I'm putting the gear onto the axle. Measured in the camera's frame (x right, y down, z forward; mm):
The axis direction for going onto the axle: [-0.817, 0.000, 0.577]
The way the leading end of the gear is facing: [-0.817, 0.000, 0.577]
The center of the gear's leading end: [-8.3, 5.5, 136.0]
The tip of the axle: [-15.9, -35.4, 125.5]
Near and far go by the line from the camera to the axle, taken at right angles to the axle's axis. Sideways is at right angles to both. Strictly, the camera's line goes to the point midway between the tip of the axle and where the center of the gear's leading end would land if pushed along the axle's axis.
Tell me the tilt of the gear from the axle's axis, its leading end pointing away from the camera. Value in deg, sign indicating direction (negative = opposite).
0

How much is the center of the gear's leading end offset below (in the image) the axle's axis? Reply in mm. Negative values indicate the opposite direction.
42.3

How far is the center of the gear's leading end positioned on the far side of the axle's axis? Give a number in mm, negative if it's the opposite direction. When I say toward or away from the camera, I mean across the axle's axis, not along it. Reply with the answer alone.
6.8
